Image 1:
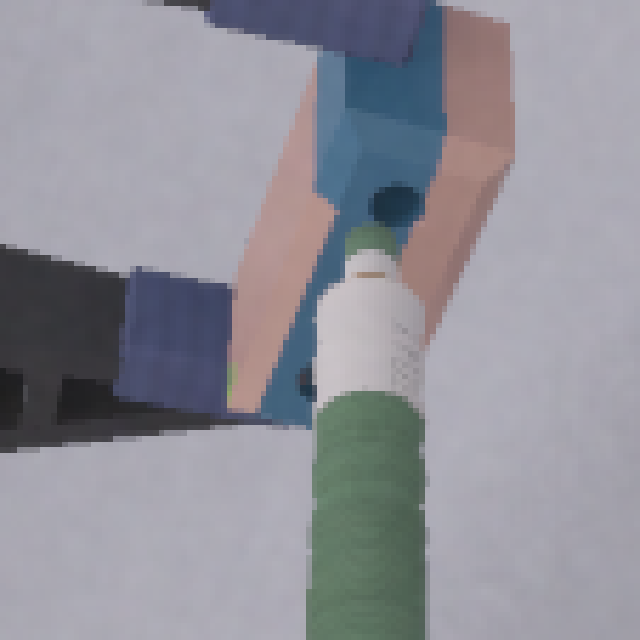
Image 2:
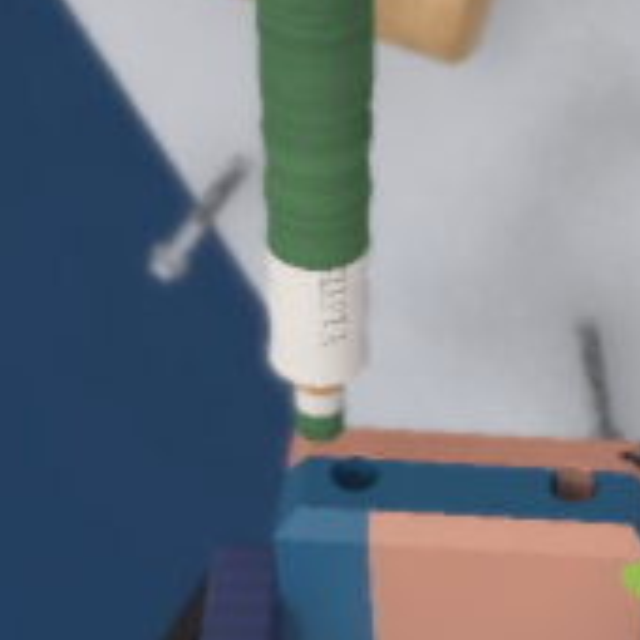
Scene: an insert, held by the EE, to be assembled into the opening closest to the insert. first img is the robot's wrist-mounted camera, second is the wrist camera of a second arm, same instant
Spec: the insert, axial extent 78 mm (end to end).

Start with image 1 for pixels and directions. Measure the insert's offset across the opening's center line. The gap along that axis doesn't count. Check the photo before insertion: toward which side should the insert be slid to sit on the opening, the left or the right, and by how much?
The right, 2 mm

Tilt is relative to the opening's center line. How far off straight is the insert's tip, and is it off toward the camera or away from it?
3°, toward the camera

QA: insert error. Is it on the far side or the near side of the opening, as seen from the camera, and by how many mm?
Near side, 3 mm

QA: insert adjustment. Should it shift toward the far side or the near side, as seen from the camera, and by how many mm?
Far side, 3 mm

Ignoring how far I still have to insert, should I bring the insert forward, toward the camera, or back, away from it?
I should bring it back.
